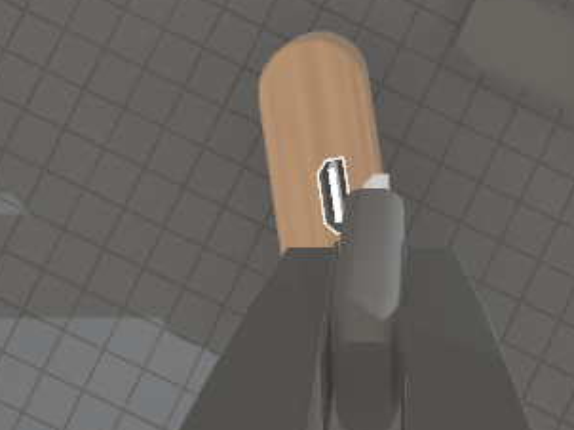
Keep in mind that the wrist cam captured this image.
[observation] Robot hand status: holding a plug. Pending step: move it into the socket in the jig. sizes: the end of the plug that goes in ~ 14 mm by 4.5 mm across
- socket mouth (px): (334, 196)
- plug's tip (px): (376, 208)
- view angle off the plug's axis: 34°

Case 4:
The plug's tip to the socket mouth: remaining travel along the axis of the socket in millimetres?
Hard to tell when looking along the axis: about 19 to 41 mm. A look from the side would settle it.
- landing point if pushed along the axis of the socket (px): (378, 170)

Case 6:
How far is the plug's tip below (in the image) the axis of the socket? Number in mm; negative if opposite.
-5.3

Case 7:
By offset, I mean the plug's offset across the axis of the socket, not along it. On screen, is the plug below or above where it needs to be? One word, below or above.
above

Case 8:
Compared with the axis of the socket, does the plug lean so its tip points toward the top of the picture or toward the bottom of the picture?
up

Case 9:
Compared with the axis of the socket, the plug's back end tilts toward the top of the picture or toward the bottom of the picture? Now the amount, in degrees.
down, 20°

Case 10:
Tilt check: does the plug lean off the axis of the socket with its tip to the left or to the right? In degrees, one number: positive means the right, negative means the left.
+2

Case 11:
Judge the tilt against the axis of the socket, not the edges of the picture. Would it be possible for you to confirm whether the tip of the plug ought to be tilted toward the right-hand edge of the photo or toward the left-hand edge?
It ought to be tilted toward the left-hand edge.

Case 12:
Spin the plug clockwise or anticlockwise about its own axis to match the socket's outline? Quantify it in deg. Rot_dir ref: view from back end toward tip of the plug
anticlockwise, 8°
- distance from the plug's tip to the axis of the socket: 10.4 mm
